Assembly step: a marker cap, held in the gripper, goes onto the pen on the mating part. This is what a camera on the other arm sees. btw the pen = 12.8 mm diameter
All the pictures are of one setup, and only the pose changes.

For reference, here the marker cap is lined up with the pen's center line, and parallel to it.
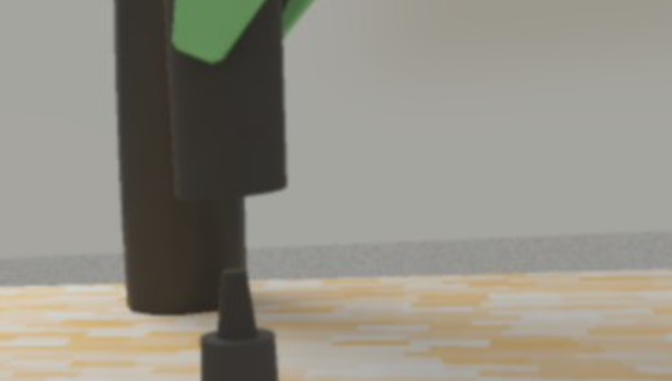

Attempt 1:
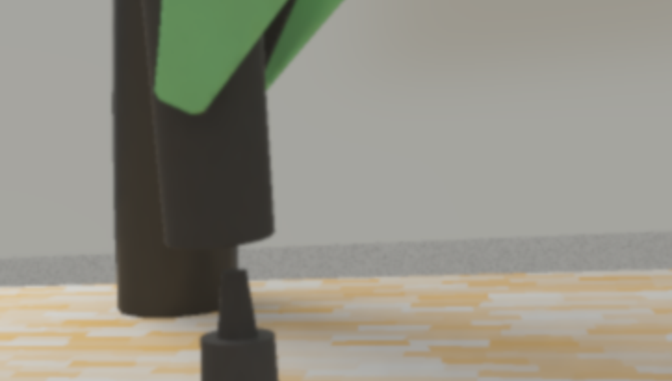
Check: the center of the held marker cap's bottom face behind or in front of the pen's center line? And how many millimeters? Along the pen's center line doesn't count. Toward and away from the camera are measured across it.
In front, 1 mm
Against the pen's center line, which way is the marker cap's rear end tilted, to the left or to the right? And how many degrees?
Left, 1.7°
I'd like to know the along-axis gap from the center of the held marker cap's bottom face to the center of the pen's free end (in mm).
5 mm
